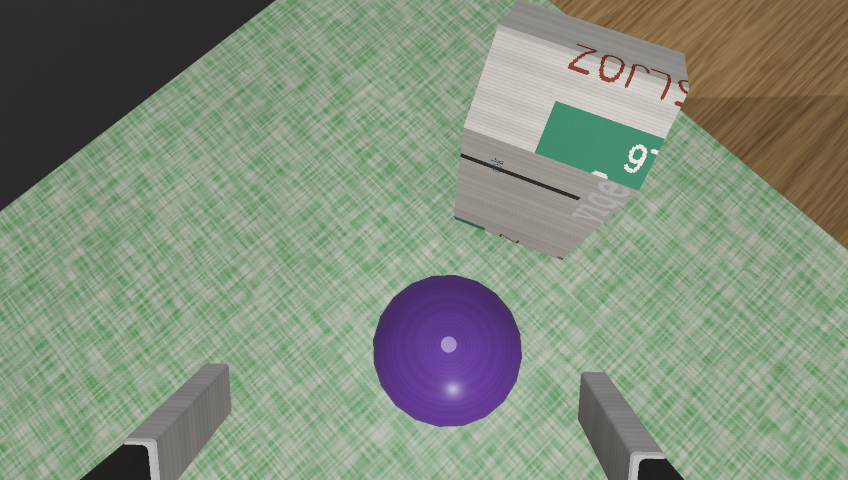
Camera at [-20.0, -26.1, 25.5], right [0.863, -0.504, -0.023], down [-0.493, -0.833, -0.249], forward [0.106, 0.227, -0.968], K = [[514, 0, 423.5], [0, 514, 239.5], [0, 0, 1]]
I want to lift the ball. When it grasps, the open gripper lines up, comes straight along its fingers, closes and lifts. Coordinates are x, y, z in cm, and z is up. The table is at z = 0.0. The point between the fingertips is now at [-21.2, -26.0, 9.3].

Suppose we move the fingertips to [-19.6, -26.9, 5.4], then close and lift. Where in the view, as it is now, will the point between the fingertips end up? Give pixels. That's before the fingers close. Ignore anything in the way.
[457, 385]

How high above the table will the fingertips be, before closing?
5.4 cm

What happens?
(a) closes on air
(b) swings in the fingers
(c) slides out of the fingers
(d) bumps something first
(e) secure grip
c

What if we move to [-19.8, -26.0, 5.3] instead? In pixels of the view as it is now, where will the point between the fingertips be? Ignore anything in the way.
[440, 369]

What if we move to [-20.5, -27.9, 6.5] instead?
[450, 426]

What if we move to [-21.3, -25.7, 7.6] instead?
[398, 383]

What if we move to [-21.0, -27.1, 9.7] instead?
[425, 422]
